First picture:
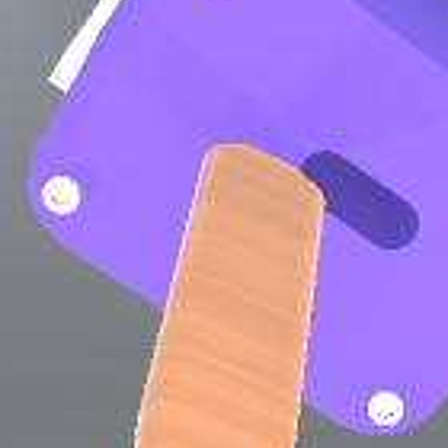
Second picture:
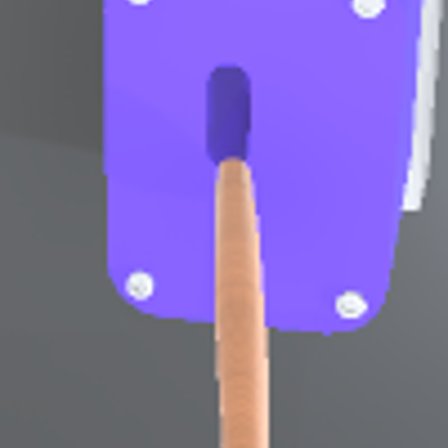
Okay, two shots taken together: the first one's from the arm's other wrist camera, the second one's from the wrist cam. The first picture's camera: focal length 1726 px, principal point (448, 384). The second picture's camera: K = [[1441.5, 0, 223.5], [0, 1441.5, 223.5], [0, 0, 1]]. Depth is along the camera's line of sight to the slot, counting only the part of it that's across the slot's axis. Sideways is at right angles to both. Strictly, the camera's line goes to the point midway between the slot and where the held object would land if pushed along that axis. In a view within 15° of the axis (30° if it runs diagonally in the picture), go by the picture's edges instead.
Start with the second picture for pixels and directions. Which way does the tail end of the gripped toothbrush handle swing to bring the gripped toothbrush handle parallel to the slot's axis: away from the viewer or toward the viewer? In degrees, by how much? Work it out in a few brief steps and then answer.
Leading end at (237, 198)
50 mm back along its center line: (241, 329)
If it were straight, that would be at (166, 348)
The difference has a component of 47.5 px toward the viewer
At about 7.37 px/mm, that's 47.5 / 7.37 = 6.4 mm
Its tail end leans asin(6.4 / 50) = 7° that way, so its leading end points away from the viewer
Final answer: Away, 7°

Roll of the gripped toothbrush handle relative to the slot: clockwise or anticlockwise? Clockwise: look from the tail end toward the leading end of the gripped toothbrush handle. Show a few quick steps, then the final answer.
Across its leading end, its midline runs from (227, 199) to (247, 196)
Matched to the slot, that would run from (227, 197) to (247, 198)
So it's rolled about 9° anticlockwise
Final answer: Anticlockwise

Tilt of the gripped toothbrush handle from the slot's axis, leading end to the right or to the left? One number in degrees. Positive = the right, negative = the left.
-8

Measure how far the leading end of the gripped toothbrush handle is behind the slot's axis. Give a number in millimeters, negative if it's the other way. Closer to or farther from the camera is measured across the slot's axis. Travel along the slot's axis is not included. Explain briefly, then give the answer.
The second picture: leading end at (237, 198), slot at (228, 116)
The first picture: leading end at (266, 167), slot at (359, 201)
Let g be the gap along the axis, d the offset away from the second picture's camera, and s the offset to the right in the second picture
s ≈ 6.9 mm
In the second picture it looks 9.9 mm out along the axis: 0.35 g + 0.93 d - 0.04 s = 9.9
In the first picture it looks -4.4 mm out along the axis: 0.31 g - 0.85 d + 0.43 s = -4.4
Solving: g = 3.1 mm, d = 9.8 mm
Final answer: +9.8
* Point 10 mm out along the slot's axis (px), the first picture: (360, 228)
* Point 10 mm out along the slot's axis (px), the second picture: (215, 138)
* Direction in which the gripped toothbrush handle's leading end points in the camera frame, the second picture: [0.00, -0.33, 0.94]
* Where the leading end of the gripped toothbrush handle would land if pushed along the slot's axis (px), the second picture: (240, 191)
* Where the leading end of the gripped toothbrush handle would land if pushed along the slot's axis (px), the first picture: (267, 159)
